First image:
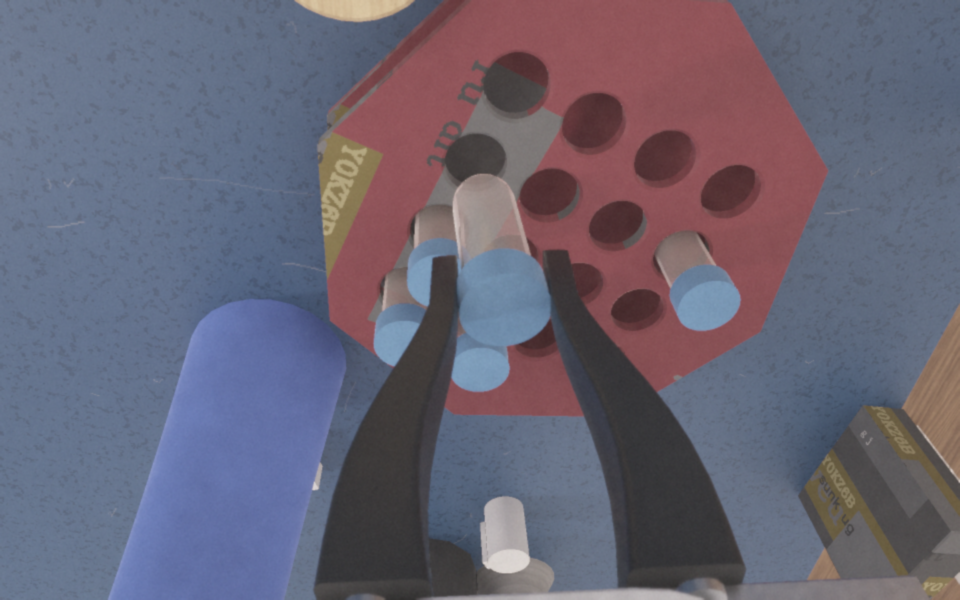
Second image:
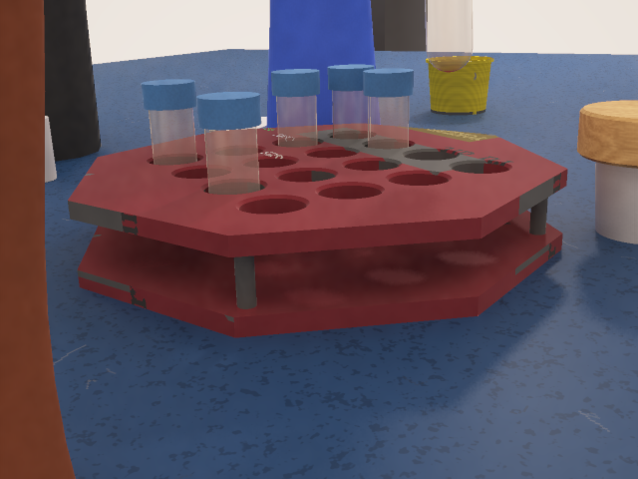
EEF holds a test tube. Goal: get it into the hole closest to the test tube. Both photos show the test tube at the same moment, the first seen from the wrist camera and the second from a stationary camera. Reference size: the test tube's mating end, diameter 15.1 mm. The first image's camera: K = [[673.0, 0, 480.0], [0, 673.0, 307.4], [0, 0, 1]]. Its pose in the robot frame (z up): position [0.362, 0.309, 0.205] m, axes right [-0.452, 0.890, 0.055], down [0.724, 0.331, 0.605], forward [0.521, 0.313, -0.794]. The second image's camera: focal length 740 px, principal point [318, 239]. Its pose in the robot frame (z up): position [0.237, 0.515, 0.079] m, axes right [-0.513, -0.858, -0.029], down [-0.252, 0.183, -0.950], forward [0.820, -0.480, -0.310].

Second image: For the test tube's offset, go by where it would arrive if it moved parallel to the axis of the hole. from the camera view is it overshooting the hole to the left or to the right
to the right
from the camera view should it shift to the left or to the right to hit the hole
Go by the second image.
to the left
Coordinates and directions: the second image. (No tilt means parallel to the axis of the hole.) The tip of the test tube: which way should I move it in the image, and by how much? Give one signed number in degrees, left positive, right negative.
3°
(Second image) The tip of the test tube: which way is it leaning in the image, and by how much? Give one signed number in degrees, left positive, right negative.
-3°
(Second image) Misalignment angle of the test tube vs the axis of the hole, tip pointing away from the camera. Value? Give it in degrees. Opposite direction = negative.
2
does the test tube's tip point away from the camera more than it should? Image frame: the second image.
yes
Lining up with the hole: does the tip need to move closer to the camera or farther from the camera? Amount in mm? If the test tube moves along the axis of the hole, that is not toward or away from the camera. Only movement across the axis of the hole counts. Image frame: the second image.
2.4 mm farther
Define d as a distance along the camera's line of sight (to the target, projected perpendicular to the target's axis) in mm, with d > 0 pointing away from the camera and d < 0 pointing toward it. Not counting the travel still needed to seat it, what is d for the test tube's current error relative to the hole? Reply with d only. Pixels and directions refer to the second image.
-2.4
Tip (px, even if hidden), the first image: [480, 190]
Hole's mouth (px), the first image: [475, 164]
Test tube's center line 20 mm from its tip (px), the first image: [489, 234]
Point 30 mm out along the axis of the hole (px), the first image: [481, 216]
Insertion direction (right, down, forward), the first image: [-0.05, -0.60, 0.79]
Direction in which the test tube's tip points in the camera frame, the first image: [-0.10, -0.63, 0.77]
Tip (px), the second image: [449, 71]
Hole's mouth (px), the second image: [430, 154]
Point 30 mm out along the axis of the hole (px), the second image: [432, 65]
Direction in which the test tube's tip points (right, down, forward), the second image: [0.08, 0.94, 0.33]
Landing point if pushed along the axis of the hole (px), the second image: [447, 155]
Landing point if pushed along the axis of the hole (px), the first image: [475, 144]
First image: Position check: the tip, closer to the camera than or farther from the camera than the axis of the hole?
Closer
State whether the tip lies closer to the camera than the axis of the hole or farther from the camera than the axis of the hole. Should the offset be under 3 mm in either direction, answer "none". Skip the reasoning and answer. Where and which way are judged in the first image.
Closer
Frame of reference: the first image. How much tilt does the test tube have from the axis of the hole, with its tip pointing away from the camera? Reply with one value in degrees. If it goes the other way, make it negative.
-2
